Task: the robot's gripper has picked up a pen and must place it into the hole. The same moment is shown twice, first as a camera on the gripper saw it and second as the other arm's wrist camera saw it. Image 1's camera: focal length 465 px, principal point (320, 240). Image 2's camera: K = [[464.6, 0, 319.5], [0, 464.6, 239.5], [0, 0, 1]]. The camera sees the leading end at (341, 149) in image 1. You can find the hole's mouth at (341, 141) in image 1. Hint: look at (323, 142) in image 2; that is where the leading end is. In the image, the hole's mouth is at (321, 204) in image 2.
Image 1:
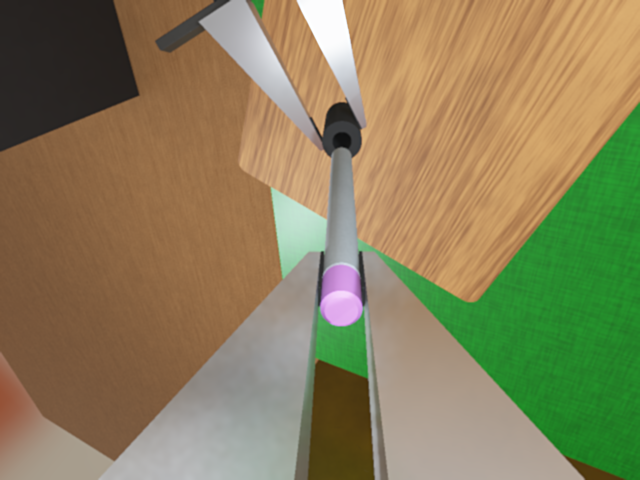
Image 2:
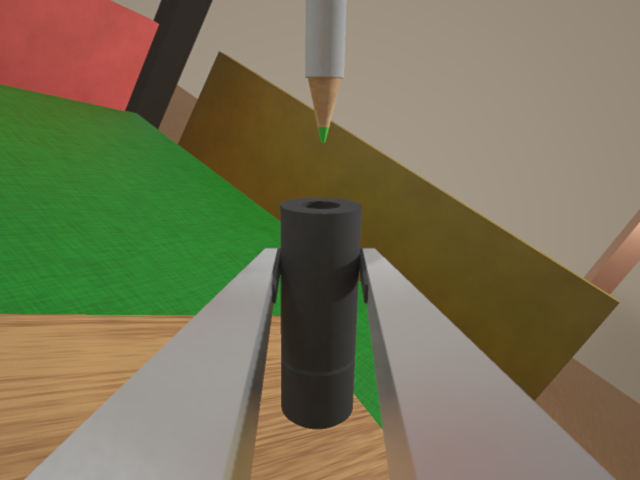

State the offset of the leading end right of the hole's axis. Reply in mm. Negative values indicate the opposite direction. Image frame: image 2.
0.2
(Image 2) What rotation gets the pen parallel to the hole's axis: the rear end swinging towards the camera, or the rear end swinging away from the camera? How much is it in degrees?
0°
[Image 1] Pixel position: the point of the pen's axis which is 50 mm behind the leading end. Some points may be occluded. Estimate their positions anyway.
(341, 181)
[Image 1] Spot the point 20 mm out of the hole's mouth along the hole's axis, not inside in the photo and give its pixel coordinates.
(342, 151)
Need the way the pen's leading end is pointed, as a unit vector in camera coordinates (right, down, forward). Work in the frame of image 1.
[0.04, -0.43, 0.90]
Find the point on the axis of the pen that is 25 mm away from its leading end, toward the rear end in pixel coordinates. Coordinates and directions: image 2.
(325, 35)
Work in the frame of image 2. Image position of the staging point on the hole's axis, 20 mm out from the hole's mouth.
(322, 126)
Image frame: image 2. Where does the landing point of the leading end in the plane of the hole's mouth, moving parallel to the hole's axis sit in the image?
(321, 205)
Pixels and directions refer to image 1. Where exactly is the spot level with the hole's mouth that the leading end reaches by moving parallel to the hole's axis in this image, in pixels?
(341, 141)
